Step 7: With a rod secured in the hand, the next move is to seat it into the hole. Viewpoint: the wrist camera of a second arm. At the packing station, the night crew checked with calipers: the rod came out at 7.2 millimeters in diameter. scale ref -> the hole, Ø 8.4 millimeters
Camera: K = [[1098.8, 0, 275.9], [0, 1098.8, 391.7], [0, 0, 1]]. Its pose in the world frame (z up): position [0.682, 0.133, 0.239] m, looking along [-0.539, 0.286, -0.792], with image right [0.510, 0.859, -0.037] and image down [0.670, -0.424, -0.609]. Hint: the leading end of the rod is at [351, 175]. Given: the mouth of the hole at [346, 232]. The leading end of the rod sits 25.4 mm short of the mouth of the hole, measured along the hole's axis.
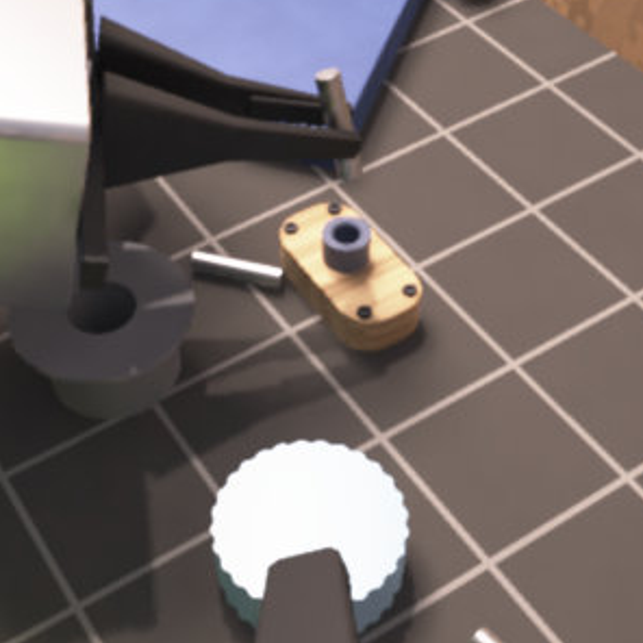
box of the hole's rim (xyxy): [332, 223, 360, 242]
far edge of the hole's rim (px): [346, 223]
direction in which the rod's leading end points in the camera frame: [0.25, 0.80, 0.55]
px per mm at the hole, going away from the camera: 2.3
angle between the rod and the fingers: 66 degrees
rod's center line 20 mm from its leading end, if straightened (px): [352, 119]
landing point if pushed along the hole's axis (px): [349, 239]

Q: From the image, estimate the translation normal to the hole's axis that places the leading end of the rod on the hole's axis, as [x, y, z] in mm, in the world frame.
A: [-2.9, 0.7, 0.0]

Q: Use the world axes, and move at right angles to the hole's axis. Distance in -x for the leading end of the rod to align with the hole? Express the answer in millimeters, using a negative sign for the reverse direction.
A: 2.9

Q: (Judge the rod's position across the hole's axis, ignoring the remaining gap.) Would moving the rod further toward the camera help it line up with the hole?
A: No

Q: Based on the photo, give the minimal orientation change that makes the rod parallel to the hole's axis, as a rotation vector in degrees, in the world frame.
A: [-2, 22, 0]

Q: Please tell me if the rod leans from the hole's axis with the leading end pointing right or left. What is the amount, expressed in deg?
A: right, 13 degrees

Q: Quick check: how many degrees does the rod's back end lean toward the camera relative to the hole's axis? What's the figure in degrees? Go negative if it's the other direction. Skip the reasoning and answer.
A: -17

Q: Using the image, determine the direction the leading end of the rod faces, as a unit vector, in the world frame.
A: [0.37, 0.03, -0.93]
